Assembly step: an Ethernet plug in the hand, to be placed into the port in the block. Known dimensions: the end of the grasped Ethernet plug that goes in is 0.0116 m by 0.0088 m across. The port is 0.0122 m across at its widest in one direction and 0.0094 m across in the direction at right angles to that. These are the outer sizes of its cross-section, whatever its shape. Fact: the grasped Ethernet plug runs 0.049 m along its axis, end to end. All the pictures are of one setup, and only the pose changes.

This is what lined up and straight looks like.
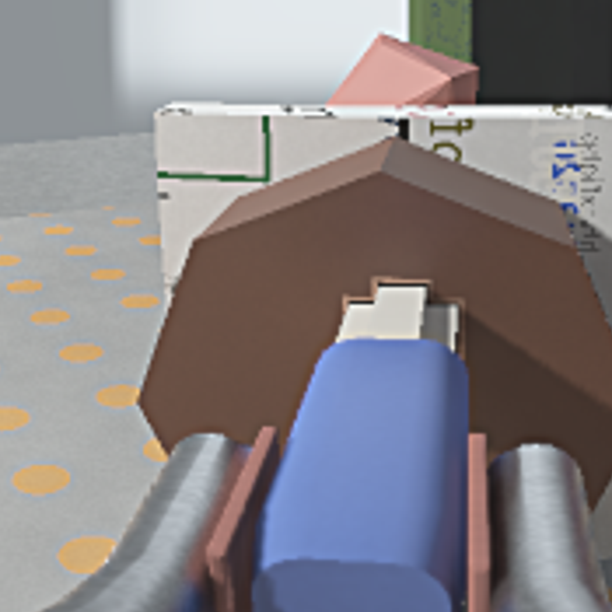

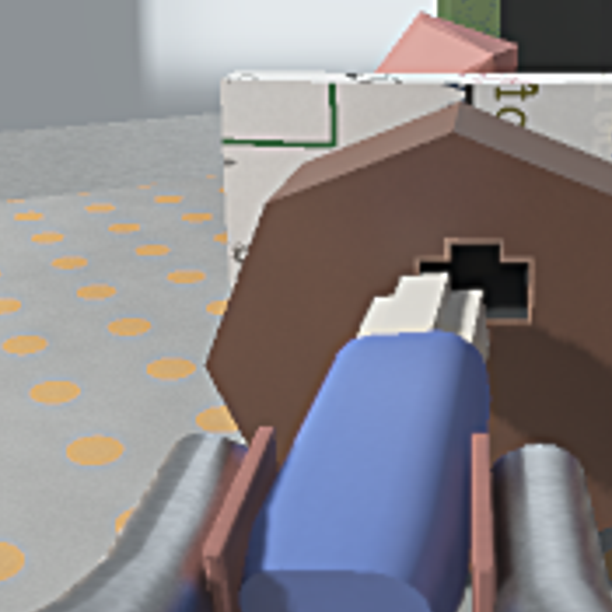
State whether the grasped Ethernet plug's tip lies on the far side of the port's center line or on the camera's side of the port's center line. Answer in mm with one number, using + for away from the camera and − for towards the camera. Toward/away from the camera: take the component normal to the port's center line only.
3
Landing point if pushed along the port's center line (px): (434, 308)
